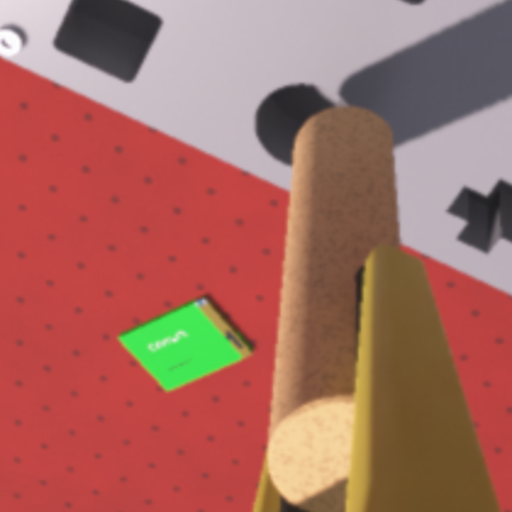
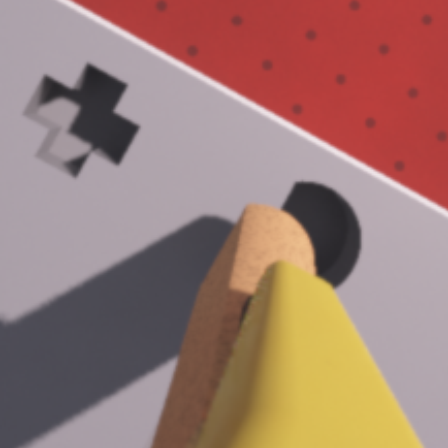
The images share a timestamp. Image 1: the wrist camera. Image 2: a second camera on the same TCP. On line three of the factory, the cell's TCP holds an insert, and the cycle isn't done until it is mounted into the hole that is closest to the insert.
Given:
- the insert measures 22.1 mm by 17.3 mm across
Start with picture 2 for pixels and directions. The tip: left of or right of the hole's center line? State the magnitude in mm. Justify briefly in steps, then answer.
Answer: Tip at (253, 261), hole at (303, 240)
Gap along the axis ≈ 11.5 mm
Pushed straight in, it lands at (250, 252)
Its miss has a component of 52.9 px left
Scale that way ≈ 5.12 px/mm
Offset = 52.9 / 5.12 = 10.3 mm
Answer: Left, 10.3 mm
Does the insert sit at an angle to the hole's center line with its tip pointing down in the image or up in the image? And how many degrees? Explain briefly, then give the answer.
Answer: Tip at (253, 261)
10 mm back along its center line: (251, 277)
If it were straight, that would be at (256, 271)
The difference has a component of 6.8 px down in the image
At about 5.75 px/mm, that's 6.8 / 5.75 = 1.2 mm
Its rear end leans asin(1.2 / 10) = 7° that way, so its tip points up in the image
Answer: Up, 7 degrees
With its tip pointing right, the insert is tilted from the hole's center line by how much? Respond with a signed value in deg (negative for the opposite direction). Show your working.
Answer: Tip at (253, 261)
10 mm back along its center line: (251, 277)
If it were straight, that would be at (256, 271)
The difference has a component of 5.6 px left
At about 5.79 px/mm, that's 5.6 / 5.79 = 1.0 mm
Its rear end leans asin(1.0 / 10) = 6° that way, so its tip points right
Answer: 6
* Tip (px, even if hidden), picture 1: (346, 151)
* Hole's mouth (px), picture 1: (305, 127)
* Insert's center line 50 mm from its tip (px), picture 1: (345, 291)
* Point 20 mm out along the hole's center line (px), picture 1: (293, 182)
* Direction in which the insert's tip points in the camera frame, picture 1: [0.00, -0.36, 0.93]
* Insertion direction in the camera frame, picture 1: [0.09, -0.47, 0.88]
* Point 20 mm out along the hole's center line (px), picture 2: (315, 256)
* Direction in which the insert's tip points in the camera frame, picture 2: [-0.01, -0.16, 0.99]
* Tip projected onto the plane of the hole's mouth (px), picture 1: (351, 120)
